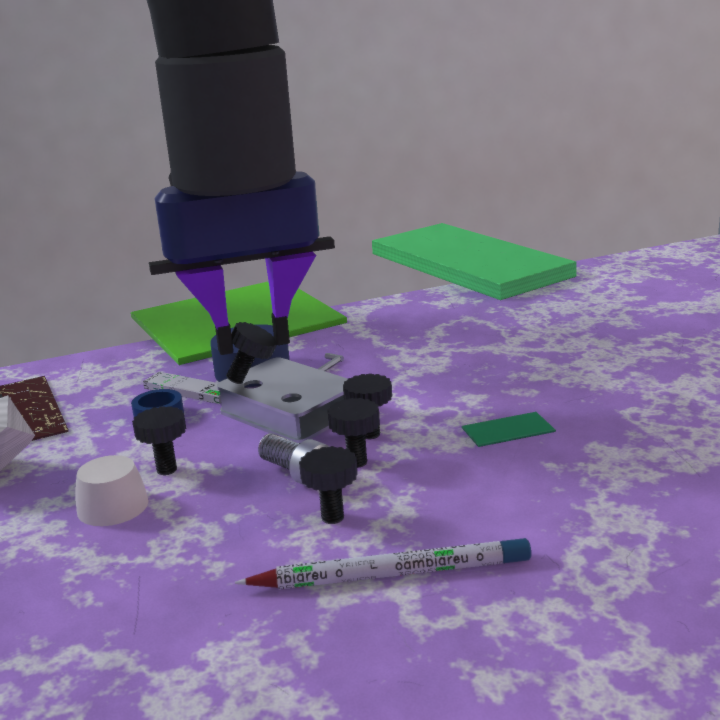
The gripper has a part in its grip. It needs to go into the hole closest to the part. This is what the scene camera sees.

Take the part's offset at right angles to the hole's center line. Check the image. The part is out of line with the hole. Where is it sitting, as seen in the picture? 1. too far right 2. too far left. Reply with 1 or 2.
2
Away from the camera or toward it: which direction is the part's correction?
Toward the camera.
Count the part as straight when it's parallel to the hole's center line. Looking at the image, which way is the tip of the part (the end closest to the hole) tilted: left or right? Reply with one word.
left
